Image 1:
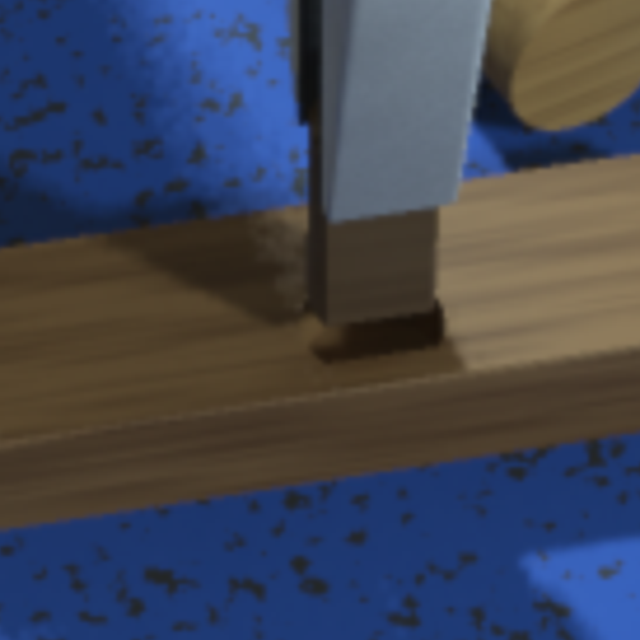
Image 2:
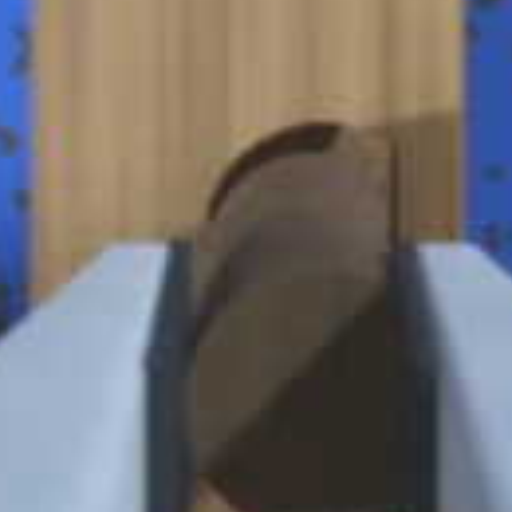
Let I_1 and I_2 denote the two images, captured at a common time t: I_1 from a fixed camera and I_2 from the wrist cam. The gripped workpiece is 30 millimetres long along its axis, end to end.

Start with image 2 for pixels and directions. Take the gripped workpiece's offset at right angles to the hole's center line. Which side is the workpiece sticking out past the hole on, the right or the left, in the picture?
left
